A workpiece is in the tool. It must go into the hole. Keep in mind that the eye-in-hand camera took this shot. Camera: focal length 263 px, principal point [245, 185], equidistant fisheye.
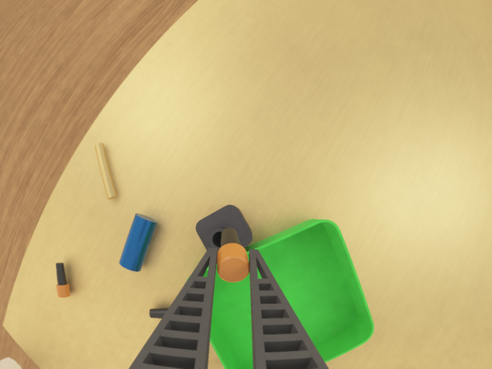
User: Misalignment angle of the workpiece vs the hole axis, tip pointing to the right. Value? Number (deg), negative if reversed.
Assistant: -7
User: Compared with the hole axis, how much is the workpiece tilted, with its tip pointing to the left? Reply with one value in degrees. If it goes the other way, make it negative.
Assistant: 7
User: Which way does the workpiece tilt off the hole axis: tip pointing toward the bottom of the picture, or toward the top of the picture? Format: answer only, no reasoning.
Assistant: up
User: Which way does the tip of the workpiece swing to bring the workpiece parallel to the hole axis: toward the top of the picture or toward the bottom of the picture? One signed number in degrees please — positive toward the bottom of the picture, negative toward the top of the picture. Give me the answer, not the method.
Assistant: 22
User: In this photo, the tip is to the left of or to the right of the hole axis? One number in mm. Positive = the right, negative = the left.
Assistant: 10
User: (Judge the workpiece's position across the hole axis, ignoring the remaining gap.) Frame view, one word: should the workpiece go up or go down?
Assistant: down
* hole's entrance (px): [220, 239]
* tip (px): [229, 234]
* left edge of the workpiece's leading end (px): [221, 235]
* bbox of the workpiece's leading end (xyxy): [221, 227, 237, 241]
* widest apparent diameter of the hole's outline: 16 px
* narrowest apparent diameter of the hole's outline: 16 px
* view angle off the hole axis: 8 deg
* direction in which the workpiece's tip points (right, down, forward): [-0.11, -0.27, 0.96]
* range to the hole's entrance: 21.3 cm
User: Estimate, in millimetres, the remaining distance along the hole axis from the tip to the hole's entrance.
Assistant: Can't tell exactly from nearly end-on: probably 29 to 51 mm. A side view would settle it.
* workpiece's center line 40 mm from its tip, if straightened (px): [223, 240]
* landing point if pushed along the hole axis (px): [232, 231]
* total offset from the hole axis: 12 mm
